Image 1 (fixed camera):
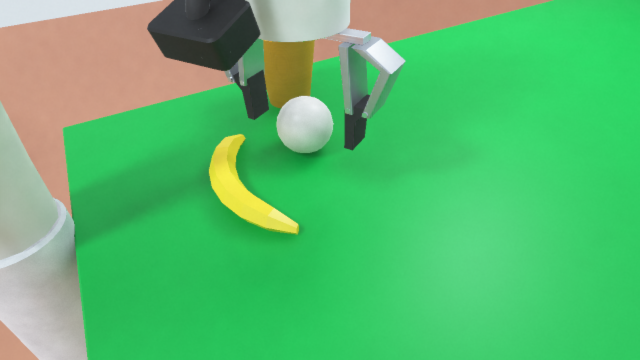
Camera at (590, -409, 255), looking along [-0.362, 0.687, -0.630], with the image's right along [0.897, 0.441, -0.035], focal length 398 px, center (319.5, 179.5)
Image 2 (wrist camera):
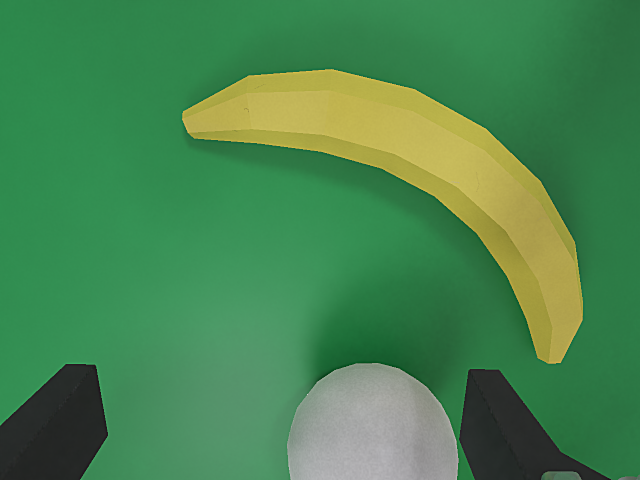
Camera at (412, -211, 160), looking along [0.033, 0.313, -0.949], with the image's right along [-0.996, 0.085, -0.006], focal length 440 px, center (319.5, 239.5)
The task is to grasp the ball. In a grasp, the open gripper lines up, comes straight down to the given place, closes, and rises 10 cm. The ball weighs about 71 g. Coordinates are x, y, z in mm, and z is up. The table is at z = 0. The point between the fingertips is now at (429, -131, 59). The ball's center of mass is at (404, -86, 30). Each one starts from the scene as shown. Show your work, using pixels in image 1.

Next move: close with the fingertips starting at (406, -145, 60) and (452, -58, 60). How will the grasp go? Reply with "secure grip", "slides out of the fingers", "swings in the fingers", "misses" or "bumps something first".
Open fingertips: (274, 128) and (355, 96)
Their height above the table: 60 mm
Way in: clear.
Between the pads: nothing. They close 5 mm short of it.
Answer: misses

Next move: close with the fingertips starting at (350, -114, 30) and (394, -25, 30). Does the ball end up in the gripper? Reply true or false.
Open fingertips: (248, 127) and (320, 99)
Their height above the table: 30 mm
Way in: clear.
The fingers overlap it by 19 mm from their tips.
They only catch its edge, so the first finger pushes it aside.
Answer: false

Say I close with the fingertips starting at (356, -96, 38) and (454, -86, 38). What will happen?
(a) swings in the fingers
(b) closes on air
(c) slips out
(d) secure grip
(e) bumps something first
Open fingertips: (260, 114) and (347, 128)
Their height above the table: 38 mm
Way in: clear.
The fingers overlap it by 23 mm from their tips.
Width at the pads: 58 mm
Once gripped, the pads press on it about 10° from head-on.
Weight: about 71 g
Center of mass: (304, 124), 5 mm horizontally from the middle of where it's gripped
The pads can hold that.
Answer: d
